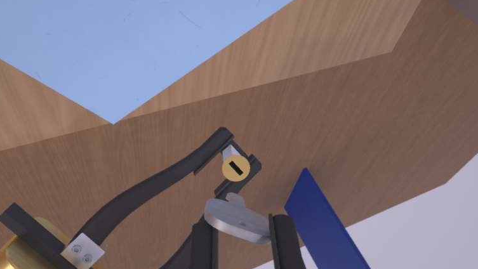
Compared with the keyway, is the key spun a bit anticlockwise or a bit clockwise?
anticlockwise
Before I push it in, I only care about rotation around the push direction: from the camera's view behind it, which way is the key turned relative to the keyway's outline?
Counterclockwise
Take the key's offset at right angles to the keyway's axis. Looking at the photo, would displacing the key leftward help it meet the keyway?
No
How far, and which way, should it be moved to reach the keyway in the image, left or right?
3 mm right
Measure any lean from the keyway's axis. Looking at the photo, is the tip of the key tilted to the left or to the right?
To the left.
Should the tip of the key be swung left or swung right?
It should be swung right.
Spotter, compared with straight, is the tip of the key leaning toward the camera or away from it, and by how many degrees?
Away from the camera, 8°
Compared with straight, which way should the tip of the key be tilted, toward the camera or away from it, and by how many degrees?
Toward the camera, 8°
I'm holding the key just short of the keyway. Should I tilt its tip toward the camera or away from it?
Toward the camera.
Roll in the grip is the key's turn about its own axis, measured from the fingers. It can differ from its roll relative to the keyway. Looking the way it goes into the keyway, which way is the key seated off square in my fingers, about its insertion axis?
Clockwise
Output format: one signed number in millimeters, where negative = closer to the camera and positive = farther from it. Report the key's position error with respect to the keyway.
2
